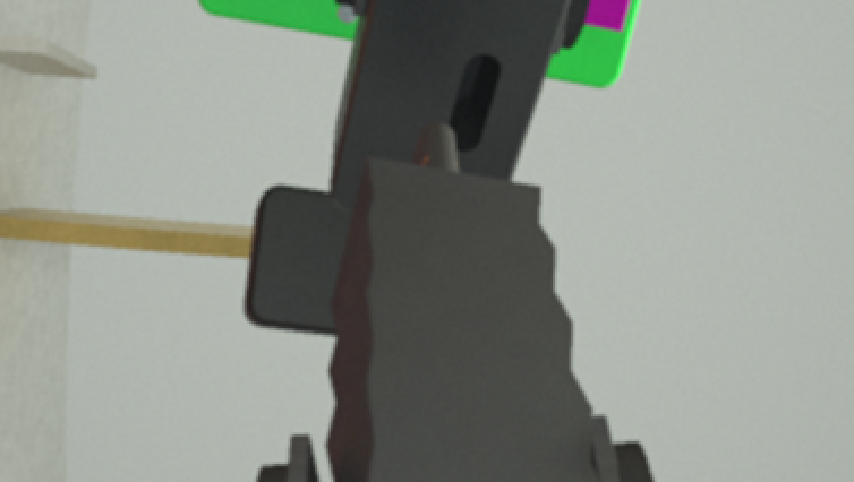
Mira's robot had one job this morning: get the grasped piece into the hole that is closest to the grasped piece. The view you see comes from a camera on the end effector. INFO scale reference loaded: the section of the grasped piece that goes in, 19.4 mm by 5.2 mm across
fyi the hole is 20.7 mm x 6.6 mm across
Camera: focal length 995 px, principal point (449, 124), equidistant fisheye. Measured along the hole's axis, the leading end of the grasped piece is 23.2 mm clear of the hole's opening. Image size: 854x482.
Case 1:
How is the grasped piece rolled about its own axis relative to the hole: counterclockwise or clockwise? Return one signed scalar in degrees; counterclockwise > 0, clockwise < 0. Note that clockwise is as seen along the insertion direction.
-1
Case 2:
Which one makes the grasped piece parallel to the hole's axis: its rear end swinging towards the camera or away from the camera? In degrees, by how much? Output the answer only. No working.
Towards, 1°
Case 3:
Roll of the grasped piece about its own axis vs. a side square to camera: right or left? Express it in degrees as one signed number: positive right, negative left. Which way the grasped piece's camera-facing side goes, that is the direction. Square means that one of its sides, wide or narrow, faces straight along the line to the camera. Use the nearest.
17
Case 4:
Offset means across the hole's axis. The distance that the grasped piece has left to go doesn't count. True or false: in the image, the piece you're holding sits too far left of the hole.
True
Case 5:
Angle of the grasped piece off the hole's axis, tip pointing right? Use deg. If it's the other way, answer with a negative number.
-1
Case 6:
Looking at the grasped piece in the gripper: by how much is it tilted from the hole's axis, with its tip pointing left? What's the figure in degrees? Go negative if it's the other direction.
1
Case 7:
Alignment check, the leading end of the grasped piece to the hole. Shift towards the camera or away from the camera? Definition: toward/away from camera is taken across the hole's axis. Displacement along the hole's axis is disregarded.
Away
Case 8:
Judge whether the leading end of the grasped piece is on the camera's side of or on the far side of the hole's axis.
Camera's side
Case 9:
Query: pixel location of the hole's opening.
(472, 104)
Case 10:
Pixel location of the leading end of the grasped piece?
(426, 170)
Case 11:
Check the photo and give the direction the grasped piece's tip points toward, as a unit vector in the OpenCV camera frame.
[-0.06, -0.53, 0.84]
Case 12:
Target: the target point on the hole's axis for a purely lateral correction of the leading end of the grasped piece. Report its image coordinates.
(483, 177)
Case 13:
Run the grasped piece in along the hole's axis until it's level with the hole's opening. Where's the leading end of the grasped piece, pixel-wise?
(422, 97)
